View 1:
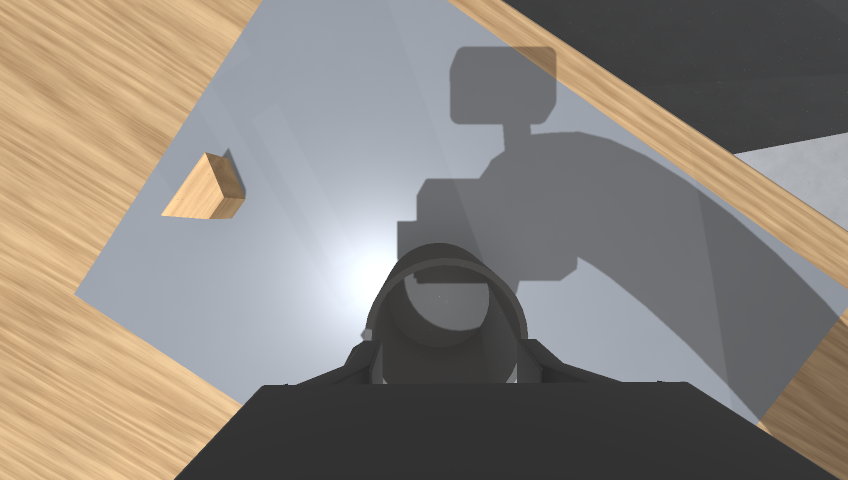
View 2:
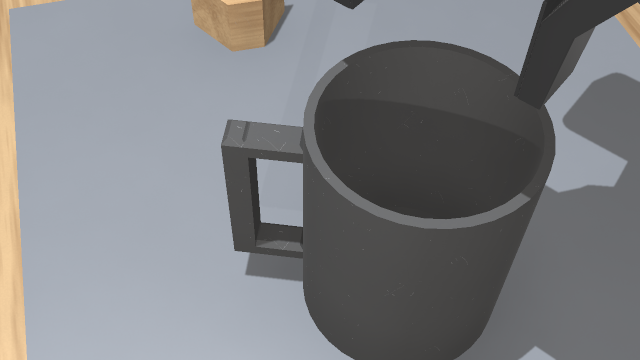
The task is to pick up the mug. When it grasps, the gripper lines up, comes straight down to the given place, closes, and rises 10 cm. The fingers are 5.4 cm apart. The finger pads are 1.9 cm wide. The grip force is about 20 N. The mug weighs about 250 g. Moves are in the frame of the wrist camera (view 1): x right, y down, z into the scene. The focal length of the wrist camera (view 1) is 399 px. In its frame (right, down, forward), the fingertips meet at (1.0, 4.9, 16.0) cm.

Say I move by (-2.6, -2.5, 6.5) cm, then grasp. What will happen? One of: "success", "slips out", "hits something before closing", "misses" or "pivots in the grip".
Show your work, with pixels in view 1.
Open fingertips: (348, 283) and (443, 282)
Their height above the table: 7.0 cm
Way in: clear.
The fingers overlap it by 3.0 cm from their tips.
Width at the pads: 2.0 cm
Once gripped, the pads press on it about 10° from head-on.
Weight: about 250 g
Center of mass: (433, 316), 3.6 cm horizontally from the middle of where it's gripped
The pads can hold that.
Answer: success
